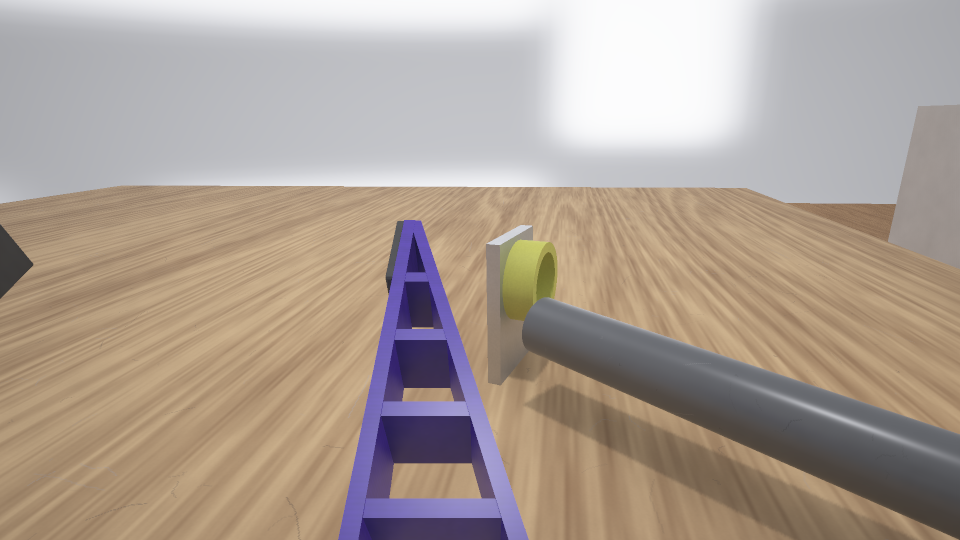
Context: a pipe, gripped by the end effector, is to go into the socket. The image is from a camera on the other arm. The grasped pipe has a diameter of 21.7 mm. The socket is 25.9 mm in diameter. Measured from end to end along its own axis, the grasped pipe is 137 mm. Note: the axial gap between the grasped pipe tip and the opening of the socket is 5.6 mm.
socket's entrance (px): (546, 282)
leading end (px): (540, 324)
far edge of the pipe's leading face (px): (556, 327)
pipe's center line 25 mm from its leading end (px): (597, 346)
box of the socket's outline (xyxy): [536, 252, 554, 313]
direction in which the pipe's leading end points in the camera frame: [-0.70, -0.23, 0.67]
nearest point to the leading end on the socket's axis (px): (558, 284)
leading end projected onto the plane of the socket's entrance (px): (526, 322)
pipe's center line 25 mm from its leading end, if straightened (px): (607, 334)

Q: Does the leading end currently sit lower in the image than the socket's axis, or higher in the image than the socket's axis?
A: lower

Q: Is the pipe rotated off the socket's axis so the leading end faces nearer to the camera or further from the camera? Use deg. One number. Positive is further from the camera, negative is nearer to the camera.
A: 19

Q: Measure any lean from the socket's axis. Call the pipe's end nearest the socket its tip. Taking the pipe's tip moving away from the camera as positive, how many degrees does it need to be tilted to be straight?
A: -19°

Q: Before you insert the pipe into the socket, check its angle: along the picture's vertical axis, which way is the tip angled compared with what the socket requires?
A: Up

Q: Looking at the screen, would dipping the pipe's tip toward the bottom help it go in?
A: Yes

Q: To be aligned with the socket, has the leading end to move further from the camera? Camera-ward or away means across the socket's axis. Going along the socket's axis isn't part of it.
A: yes
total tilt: 21 degrees
